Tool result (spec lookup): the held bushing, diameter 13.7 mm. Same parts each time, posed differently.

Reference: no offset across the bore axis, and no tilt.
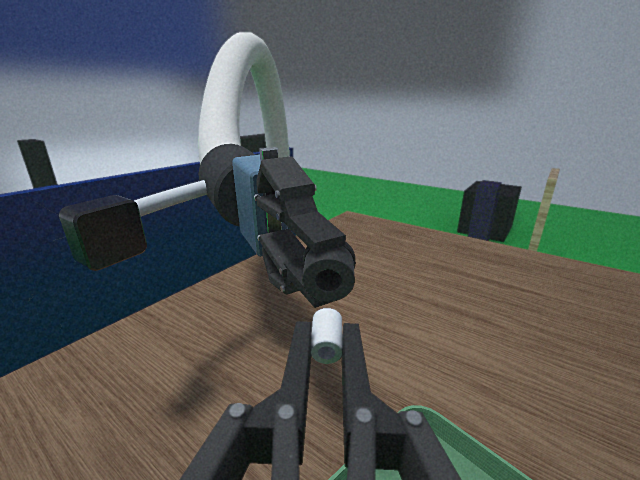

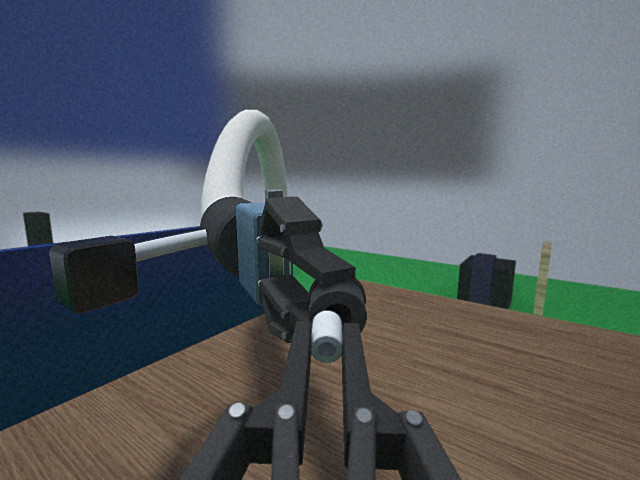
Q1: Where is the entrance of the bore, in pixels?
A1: (337, 317)

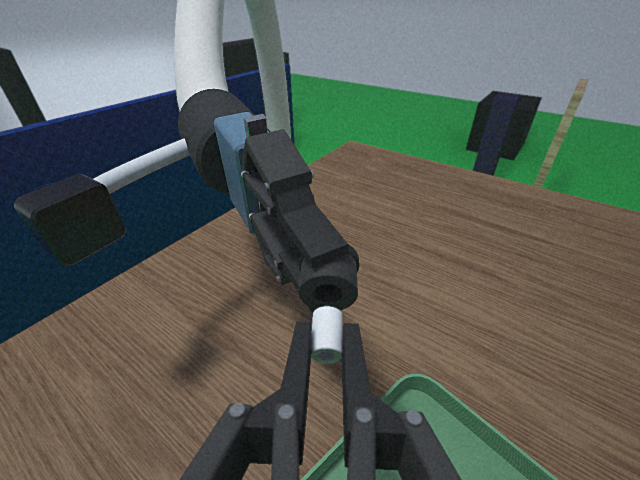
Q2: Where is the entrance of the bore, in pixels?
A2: (328, 294)

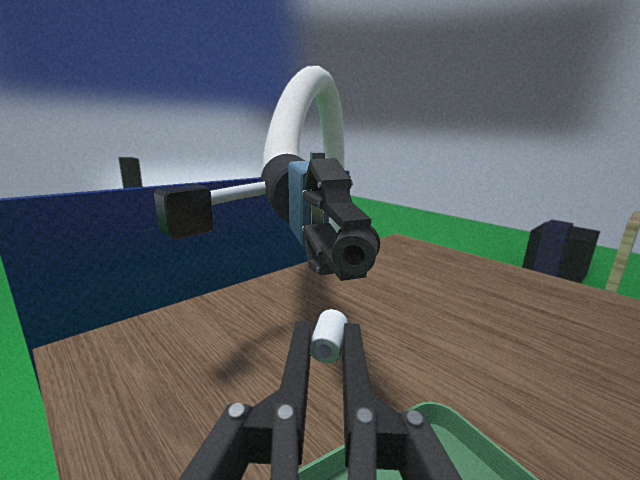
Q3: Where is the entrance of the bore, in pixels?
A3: (353, 255)

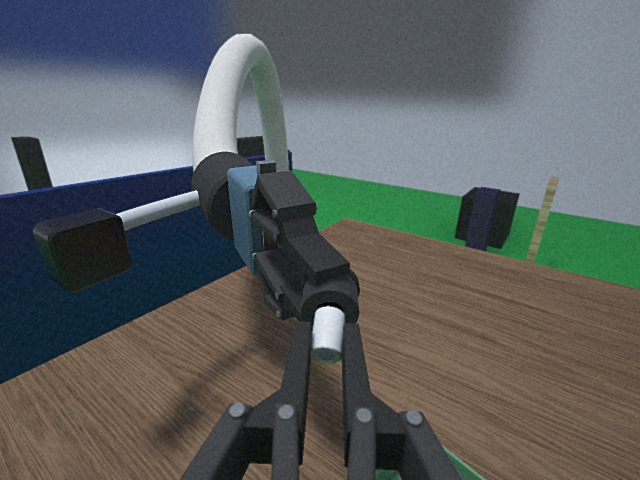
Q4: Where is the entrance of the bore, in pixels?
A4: (329, 313)

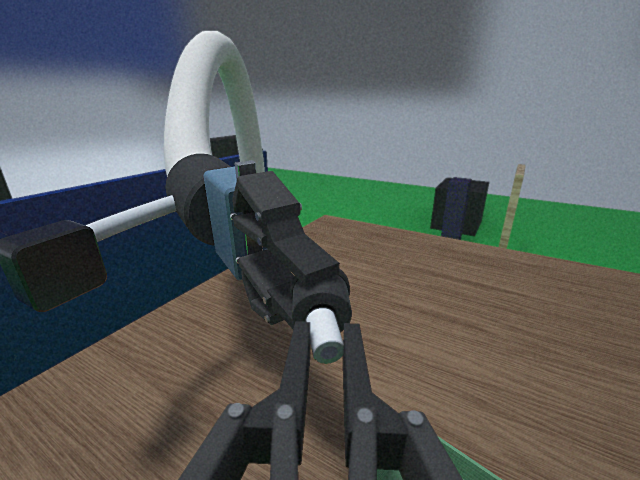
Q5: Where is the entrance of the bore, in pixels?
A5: (322, 316)

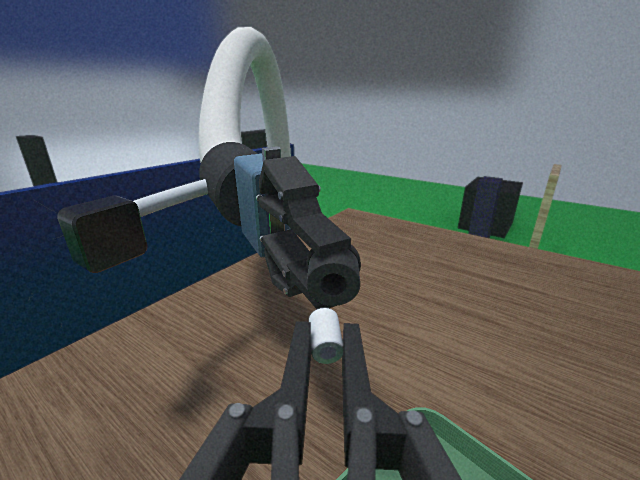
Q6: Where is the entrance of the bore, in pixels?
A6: (333, 285)

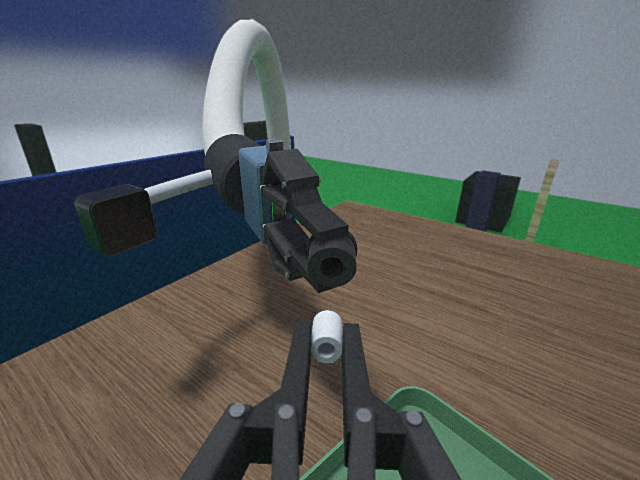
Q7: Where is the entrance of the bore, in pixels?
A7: (331, 268)
